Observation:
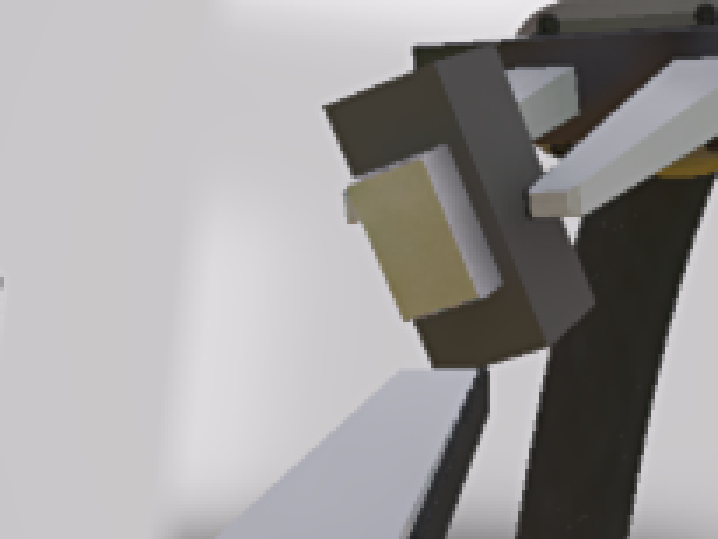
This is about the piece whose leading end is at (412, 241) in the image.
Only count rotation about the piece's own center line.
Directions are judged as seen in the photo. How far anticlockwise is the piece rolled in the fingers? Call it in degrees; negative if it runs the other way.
17

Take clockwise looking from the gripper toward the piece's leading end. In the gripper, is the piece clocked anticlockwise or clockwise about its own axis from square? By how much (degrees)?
Clockwise, 17°
